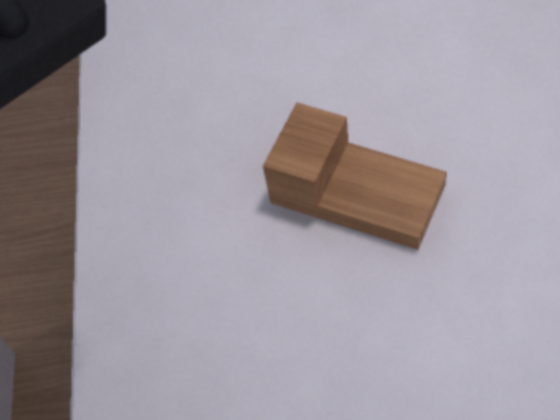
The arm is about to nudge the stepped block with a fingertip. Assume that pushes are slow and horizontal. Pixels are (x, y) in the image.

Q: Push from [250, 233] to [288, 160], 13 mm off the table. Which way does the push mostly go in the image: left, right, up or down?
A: up

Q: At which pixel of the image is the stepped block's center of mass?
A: [338, 175]

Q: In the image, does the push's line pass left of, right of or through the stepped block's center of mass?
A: Left of it

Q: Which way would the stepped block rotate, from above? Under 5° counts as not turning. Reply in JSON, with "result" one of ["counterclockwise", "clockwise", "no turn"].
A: {"result": "clockwise"}
